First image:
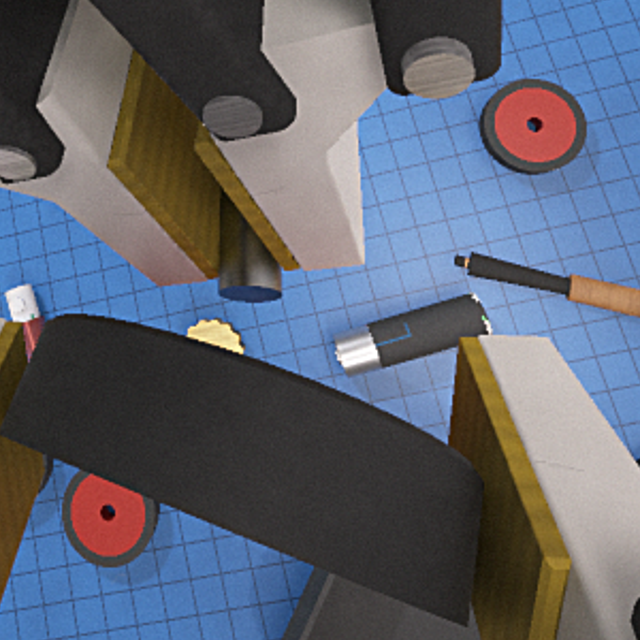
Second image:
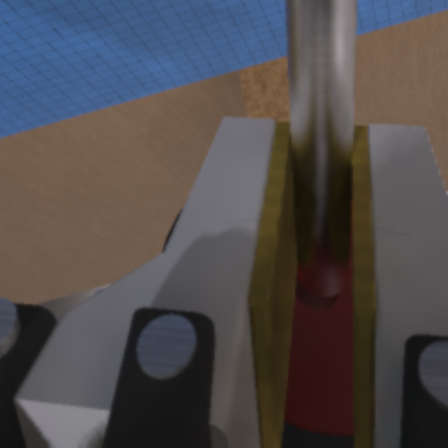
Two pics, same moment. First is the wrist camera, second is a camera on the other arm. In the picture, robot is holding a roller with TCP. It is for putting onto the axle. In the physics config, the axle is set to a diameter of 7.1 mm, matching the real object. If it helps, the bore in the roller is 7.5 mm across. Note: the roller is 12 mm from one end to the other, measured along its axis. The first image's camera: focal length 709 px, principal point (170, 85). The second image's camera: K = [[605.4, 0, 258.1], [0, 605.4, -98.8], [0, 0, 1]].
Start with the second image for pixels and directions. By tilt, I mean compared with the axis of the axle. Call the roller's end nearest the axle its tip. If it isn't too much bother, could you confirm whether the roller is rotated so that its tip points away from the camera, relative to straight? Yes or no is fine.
Yes
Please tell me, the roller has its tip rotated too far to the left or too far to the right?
Too far to the right.
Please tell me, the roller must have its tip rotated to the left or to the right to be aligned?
To the left.
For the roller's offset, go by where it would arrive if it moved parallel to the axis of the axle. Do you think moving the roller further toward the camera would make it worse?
No
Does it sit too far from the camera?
Yes.
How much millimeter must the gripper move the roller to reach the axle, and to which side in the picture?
1.3 mm to the right
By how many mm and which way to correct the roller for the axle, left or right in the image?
1.3 mm right
